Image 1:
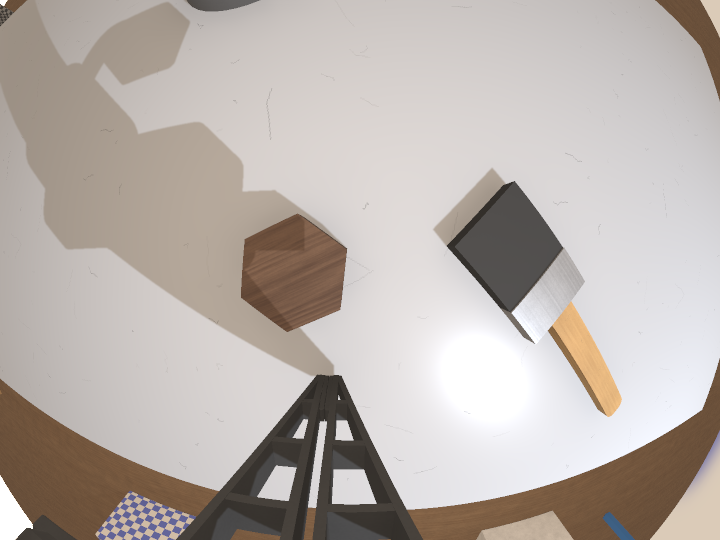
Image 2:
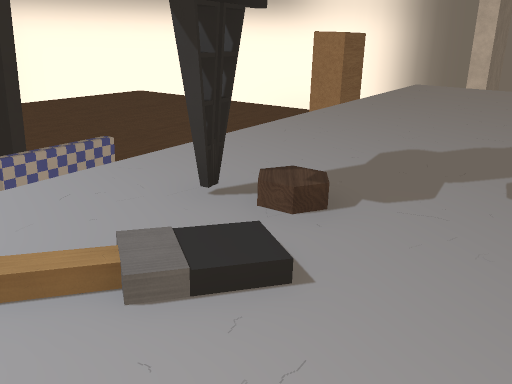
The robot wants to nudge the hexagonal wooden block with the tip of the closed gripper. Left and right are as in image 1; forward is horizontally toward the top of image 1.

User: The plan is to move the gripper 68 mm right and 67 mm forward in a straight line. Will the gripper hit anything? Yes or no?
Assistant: Yes
